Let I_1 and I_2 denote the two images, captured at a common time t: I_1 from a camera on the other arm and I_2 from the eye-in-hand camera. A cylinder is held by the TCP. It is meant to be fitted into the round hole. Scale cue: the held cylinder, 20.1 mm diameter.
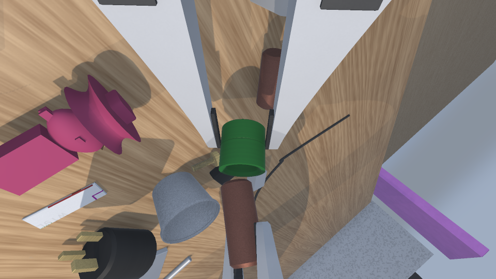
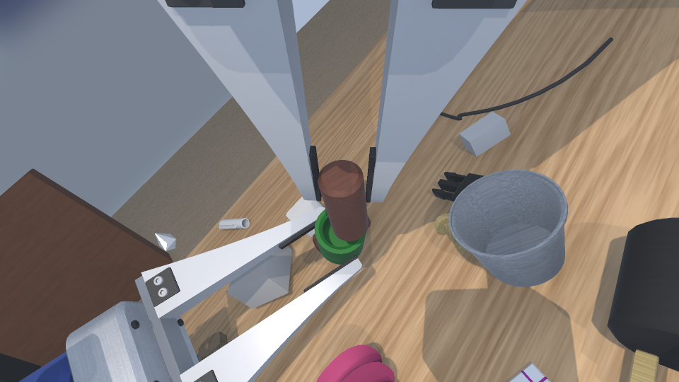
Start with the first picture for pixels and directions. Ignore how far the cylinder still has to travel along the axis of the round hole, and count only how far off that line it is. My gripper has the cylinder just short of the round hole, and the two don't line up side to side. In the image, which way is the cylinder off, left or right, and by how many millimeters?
Left, 3.7 mm
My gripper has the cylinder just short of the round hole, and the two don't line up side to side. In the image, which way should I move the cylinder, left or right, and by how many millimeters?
Right, 3.7 mm
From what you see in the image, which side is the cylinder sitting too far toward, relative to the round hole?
The left
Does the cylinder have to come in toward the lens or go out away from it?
in
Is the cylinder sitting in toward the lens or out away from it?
out
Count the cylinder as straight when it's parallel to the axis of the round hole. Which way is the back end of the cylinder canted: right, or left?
It's canted right.
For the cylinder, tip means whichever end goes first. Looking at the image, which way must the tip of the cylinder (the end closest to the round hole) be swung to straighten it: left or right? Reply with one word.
right
